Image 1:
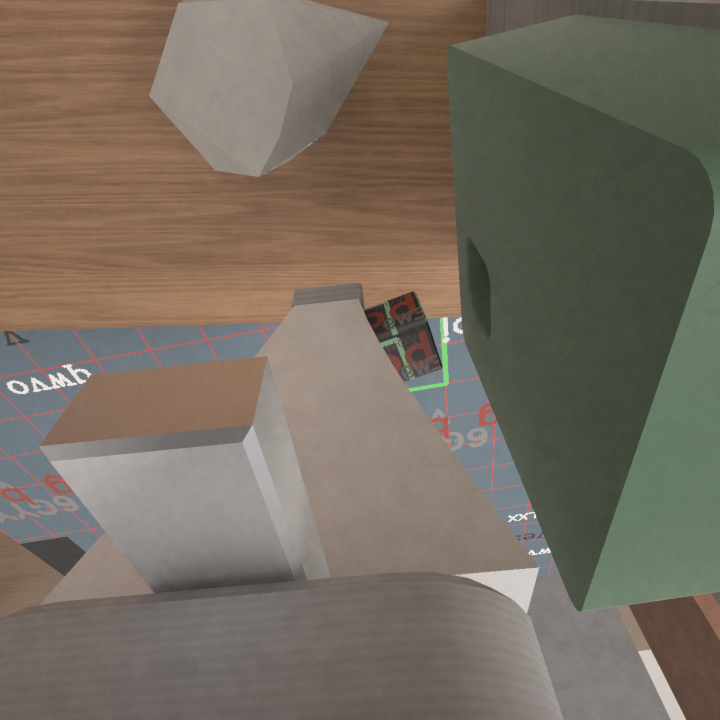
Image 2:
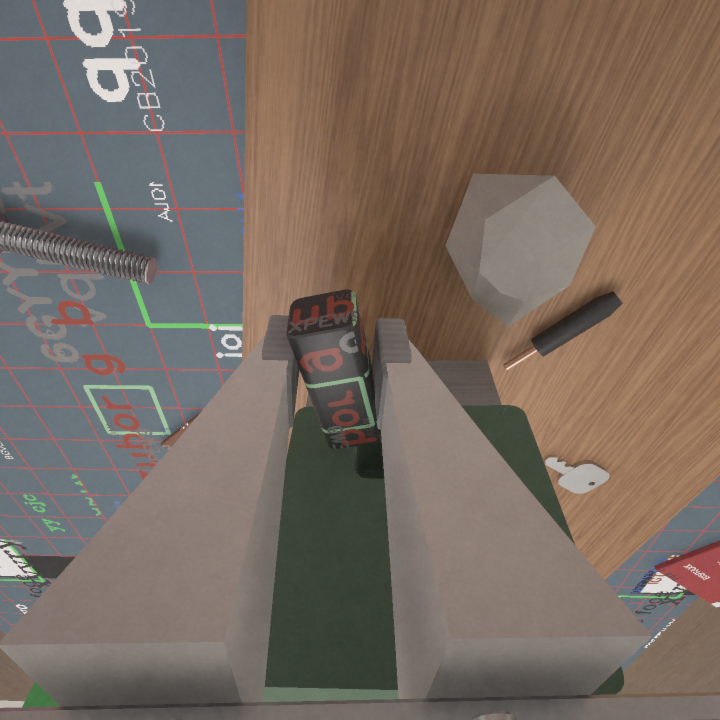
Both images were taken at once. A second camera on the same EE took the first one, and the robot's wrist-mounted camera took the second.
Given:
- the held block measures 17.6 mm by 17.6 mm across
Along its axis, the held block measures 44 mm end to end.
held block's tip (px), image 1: (428, 328)
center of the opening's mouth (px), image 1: (477, 287)
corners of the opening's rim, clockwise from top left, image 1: (465, 232), (489, 272), (490, 344), (468, 299)
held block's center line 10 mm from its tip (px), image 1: (393, 341)
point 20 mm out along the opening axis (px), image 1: (399, 303)
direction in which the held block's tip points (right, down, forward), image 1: [0.93, -0.33, -0.14]
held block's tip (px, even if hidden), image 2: (355, 424)
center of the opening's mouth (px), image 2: (386, 451)
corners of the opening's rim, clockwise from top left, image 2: (355, 427), (415, 427), (419, 477), (353, 477)
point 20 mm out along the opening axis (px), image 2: (386, 408)
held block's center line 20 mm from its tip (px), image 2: (341, 378)
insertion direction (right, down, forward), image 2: [0.04, 0.79, 0.61]
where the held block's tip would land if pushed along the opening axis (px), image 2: (357, 452)
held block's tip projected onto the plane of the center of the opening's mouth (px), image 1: (479, 319)
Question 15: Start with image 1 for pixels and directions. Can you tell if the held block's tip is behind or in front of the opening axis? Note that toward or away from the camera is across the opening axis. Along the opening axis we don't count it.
behind
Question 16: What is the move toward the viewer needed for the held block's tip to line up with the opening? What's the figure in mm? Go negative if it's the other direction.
5
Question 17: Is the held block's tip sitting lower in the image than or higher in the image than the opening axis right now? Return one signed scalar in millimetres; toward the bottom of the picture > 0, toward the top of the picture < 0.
8
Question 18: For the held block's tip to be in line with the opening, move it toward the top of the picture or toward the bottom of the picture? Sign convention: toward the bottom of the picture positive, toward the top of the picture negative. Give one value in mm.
-8
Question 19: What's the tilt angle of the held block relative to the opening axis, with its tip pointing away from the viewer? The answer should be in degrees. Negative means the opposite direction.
-3
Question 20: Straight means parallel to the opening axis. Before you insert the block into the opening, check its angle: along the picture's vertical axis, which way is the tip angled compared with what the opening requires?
Up
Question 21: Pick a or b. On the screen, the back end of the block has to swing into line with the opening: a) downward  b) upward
b
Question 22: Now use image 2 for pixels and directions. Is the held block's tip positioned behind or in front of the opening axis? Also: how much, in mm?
0 mm
